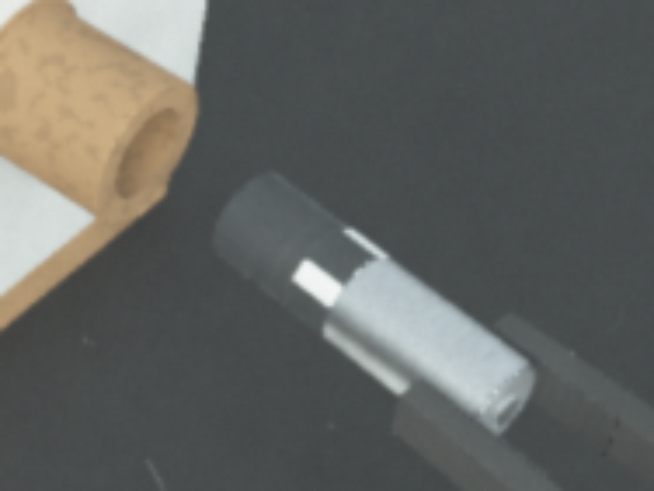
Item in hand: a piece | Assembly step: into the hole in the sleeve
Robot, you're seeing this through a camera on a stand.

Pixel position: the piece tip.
[246, 213]
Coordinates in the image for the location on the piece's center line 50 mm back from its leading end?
[425, 349]
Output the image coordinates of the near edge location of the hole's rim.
[129, 142]
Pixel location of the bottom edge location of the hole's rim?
[120, 196]
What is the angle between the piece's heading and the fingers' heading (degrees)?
0°
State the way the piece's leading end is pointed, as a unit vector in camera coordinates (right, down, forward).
[-0.65, -0.56, 0.51]
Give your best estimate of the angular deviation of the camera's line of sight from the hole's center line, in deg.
67°
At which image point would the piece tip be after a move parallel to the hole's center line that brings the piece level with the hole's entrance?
[147, 152]
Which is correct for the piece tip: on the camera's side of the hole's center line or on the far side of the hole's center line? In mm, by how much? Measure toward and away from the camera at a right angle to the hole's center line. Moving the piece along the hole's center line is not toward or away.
0 mm
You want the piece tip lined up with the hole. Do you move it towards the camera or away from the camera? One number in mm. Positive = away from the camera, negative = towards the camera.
0
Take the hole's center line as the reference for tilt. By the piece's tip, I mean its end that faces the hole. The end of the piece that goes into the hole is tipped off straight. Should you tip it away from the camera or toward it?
toward
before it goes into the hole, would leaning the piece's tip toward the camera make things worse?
no
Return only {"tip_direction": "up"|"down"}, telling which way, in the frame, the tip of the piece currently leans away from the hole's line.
{"tip_direction": "up"}
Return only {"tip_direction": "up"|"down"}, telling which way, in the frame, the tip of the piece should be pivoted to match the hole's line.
{"tip_direction": "down"}
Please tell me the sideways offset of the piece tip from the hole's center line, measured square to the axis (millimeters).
0 mm
